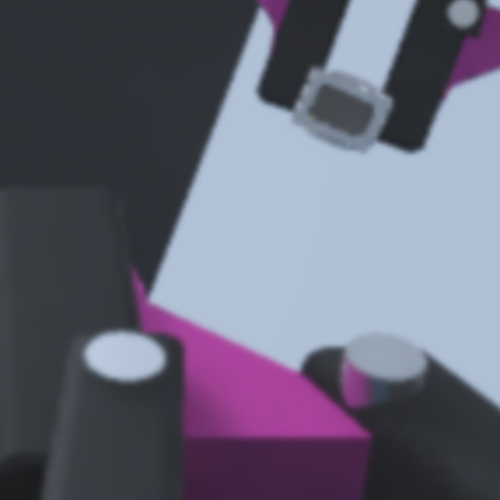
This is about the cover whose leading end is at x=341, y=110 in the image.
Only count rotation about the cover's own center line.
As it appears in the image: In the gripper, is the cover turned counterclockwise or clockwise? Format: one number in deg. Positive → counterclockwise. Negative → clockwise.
-4
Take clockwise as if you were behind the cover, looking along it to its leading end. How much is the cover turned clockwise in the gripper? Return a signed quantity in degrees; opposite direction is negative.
-4
